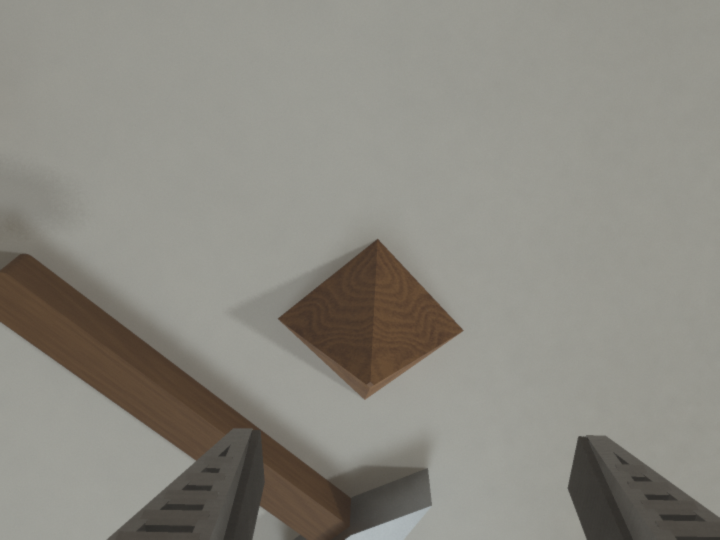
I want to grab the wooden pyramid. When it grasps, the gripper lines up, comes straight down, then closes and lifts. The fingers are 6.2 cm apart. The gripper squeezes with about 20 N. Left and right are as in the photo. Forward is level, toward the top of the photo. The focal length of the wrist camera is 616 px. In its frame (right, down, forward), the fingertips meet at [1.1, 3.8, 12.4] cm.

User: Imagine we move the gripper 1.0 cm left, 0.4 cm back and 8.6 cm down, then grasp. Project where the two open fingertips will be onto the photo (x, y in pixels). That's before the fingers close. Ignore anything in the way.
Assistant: [275, 281] and [463, 284]

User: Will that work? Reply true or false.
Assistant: false

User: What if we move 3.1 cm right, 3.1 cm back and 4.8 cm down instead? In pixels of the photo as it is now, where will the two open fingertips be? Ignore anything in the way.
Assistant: [402, 421] and [615, 425]

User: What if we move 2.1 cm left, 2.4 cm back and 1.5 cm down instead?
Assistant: [193, 486] and [451, 492]

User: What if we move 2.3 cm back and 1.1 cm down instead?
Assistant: [277, 499] and [543, 505]
